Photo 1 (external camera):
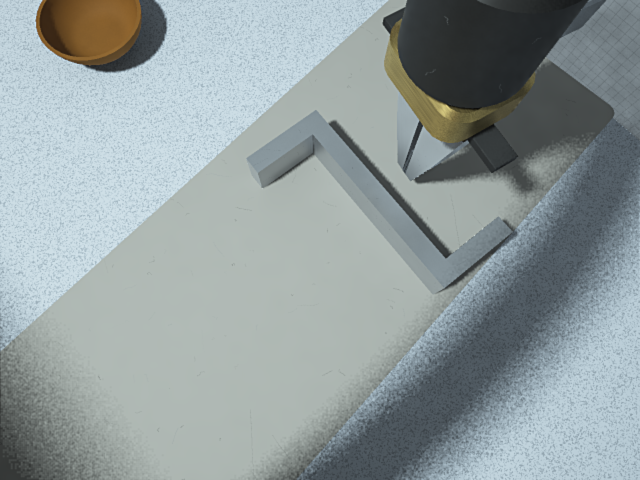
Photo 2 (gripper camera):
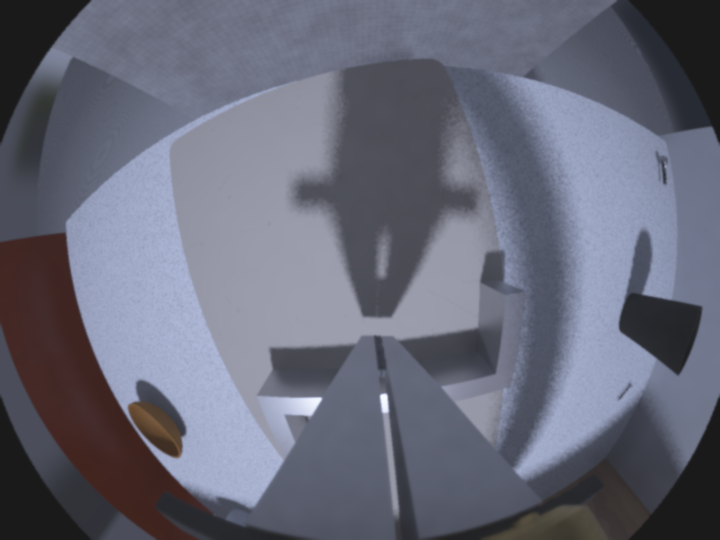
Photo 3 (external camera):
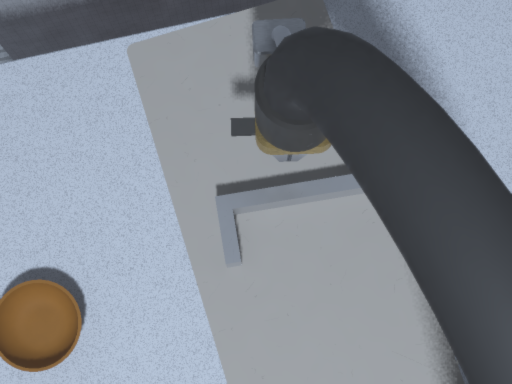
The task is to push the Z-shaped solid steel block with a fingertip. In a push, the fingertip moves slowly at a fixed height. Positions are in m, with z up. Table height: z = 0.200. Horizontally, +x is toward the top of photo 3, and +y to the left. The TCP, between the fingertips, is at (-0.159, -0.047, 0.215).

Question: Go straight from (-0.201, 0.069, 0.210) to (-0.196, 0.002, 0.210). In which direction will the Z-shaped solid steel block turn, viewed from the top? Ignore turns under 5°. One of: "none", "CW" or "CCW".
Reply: none
